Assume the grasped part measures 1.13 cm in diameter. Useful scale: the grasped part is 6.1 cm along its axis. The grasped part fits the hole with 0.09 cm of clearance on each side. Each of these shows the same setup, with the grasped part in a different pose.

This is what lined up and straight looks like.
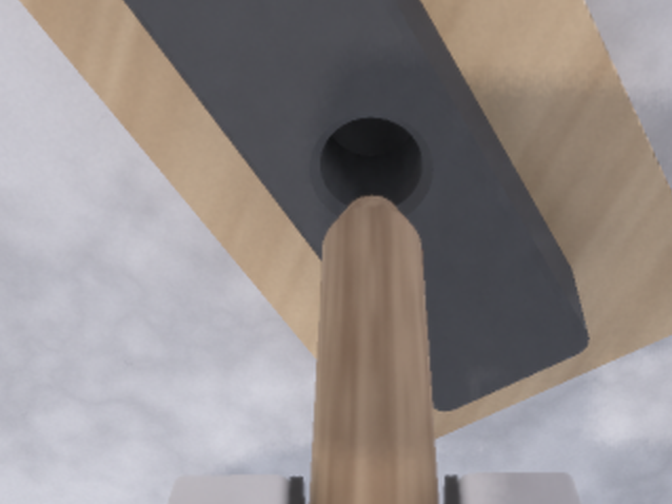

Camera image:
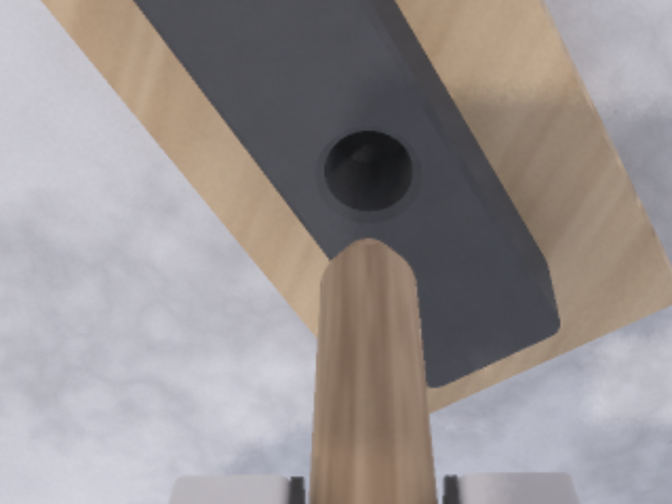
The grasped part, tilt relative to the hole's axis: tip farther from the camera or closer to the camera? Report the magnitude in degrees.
Farther, 7°

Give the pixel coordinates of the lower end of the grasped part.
[367, 263]

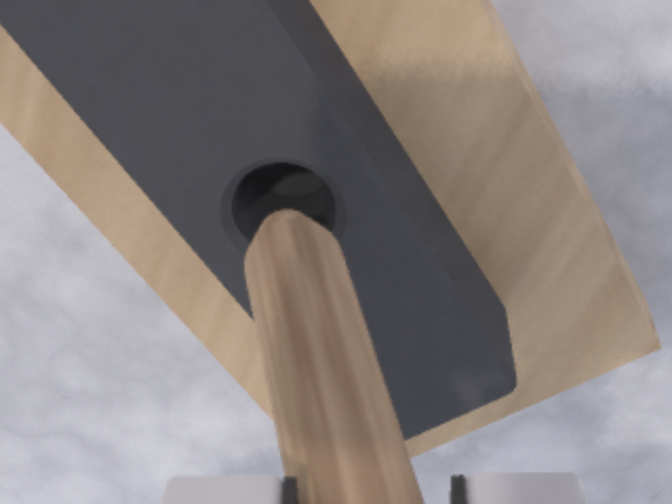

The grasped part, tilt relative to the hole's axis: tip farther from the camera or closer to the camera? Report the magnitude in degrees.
Farther, 3°

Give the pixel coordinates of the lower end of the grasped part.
[286, 234]

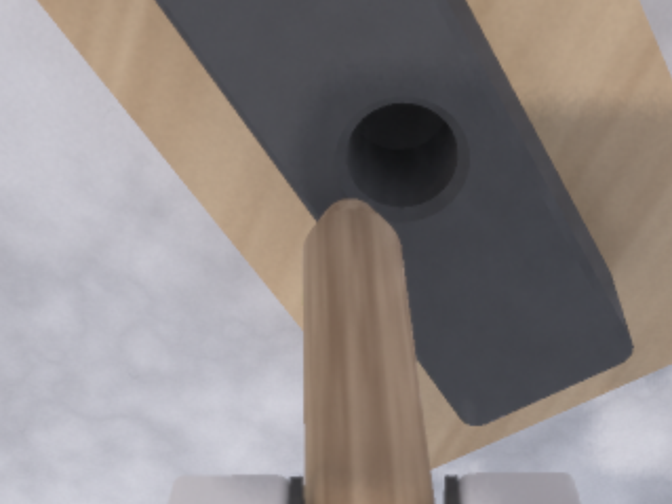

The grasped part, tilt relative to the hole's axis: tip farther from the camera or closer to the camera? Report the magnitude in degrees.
Closer, 1°

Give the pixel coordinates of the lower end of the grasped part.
[349, 223]

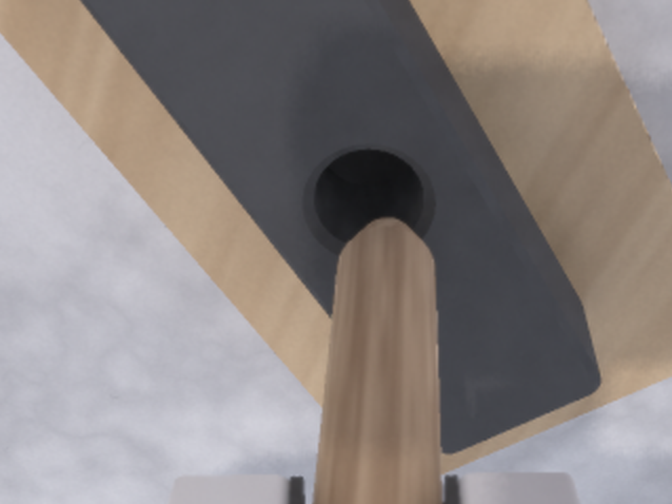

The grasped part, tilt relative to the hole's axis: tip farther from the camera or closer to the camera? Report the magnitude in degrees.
Farther, 4°

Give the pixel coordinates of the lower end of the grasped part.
[387, 242]
